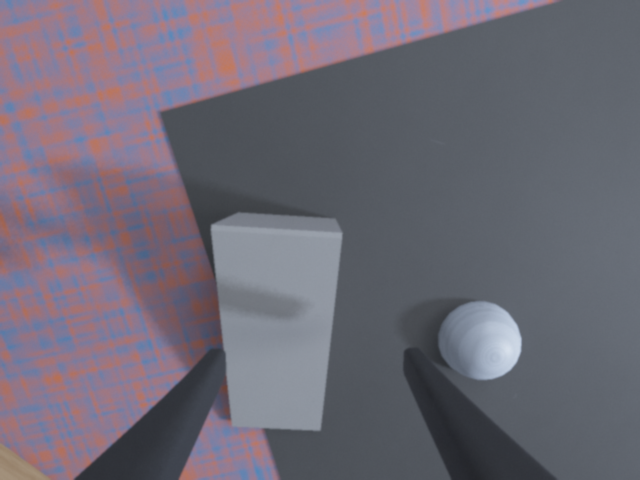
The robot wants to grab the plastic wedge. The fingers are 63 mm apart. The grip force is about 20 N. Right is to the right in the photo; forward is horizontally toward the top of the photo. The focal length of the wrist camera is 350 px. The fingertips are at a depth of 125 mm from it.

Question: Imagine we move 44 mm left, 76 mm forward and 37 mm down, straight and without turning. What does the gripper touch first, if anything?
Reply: The plastic wedge

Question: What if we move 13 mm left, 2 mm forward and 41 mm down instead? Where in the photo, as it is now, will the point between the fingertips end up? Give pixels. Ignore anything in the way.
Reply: (286, 311)

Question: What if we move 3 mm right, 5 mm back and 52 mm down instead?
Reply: (321, 316)

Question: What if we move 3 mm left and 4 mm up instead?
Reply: (306, 366)

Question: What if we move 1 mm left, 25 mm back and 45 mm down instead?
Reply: (313, 360)
